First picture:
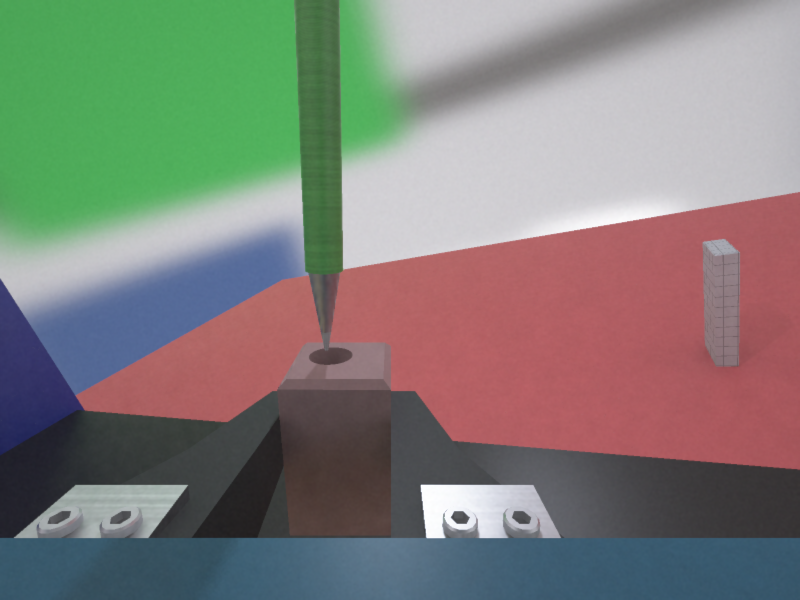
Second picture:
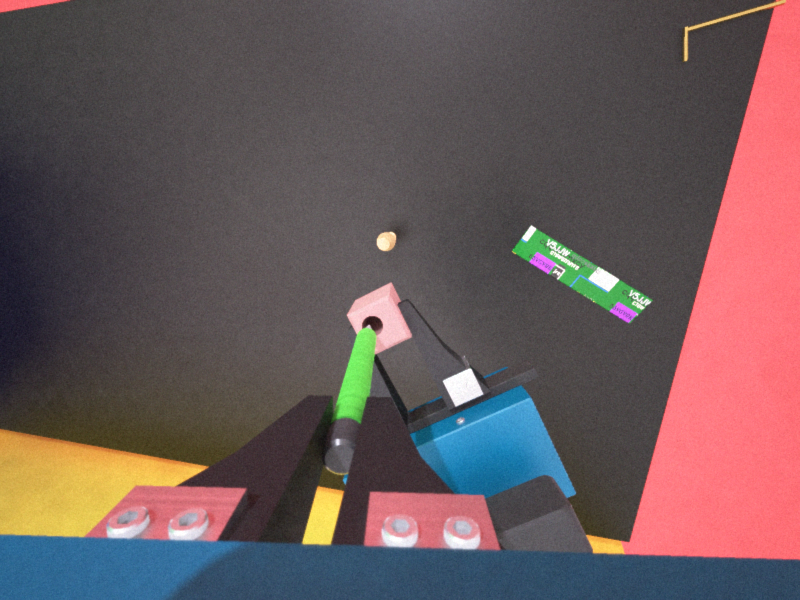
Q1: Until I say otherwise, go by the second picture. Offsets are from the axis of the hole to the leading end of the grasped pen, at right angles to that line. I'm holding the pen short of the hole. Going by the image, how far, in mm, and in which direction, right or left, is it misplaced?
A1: 2 mm, left
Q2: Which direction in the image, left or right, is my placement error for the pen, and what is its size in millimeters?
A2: Left, 2 mm
